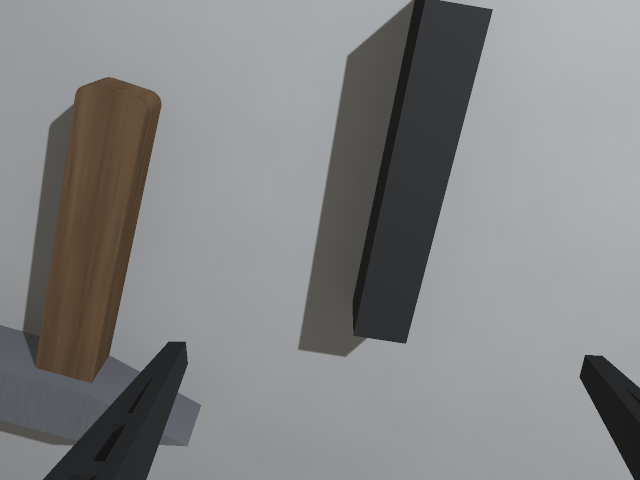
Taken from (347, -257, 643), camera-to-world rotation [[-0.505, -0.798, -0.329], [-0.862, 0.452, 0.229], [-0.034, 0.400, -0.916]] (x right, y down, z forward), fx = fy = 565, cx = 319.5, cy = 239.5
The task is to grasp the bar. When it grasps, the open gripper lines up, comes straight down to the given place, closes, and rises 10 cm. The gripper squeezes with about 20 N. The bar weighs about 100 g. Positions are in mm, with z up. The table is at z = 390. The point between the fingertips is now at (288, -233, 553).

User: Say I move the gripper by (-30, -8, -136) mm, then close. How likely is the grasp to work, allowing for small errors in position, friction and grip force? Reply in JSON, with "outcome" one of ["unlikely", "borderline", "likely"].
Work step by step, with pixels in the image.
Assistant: Open fingertips: (321, 210) and (498, 215)
Their height above the table: 28 mm
Way in: clear.
The fingers overlap it by 3 mm from their tips.
Width at the pads: 25 mm
Once gripped, the pads press on it about 5° from head-on.
Weight: about 100 g
Center of mass: (410, 181), 10 mm horizontally from the middle of where it's gripped
The pads can hold that.
Answer: {"outcome": "likely"}

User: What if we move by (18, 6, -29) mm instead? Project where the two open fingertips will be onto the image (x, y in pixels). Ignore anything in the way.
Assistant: (151, 235) and (478, 244)

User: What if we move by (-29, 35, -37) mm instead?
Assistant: (179, 402) and (446, 411)

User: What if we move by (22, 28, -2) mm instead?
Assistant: (5, 322) and (393, 334)
